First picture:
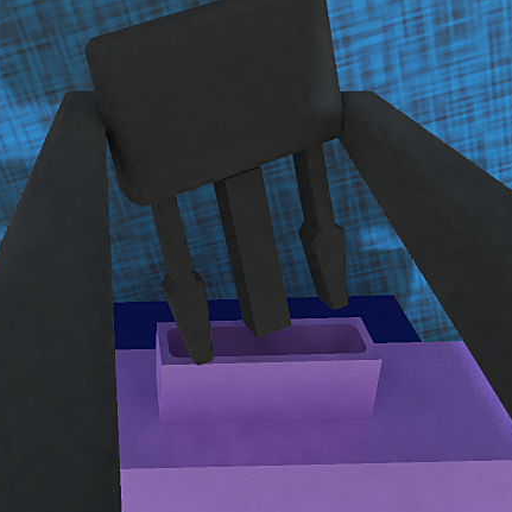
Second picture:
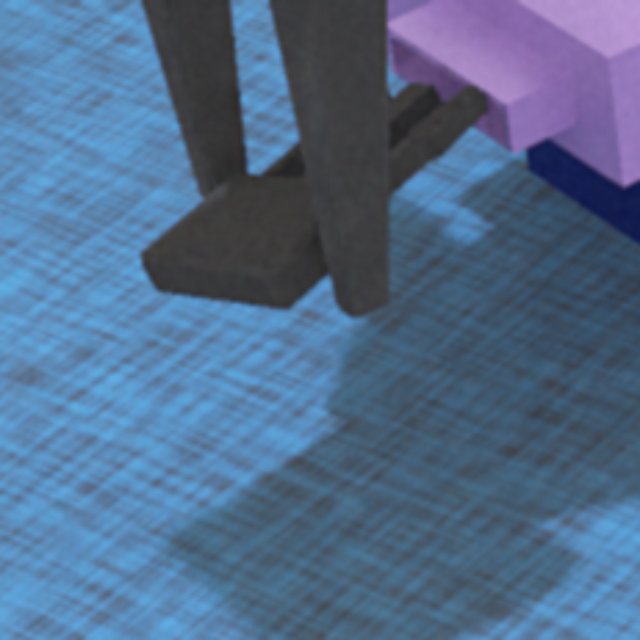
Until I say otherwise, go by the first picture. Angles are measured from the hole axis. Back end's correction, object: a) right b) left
a
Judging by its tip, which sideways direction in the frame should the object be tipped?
Left
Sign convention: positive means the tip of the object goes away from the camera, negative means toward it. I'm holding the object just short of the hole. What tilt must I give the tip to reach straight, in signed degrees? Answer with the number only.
3.9
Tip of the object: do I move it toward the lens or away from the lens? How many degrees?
Away from the lens, 3.9°
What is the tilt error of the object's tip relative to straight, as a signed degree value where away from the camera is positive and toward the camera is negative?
-3.9°
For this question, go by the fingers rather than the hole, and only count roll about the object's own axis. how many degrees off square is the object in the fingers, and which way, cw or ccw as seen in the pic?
15.1° ccw
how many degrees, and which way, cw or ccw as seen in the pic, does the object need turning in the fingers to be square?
15.1° cw
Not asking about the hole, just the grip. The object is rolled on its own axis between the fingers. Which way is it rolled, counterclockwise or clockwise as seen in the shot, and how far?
Counterclockwise, 15.1°
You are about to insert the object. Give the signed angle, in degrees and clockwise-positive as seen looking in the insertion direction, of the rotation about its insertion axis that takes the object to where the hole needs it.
+16.3°
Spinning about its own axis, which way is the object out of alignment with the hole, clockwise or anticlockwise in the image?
It's out anticlockwise.
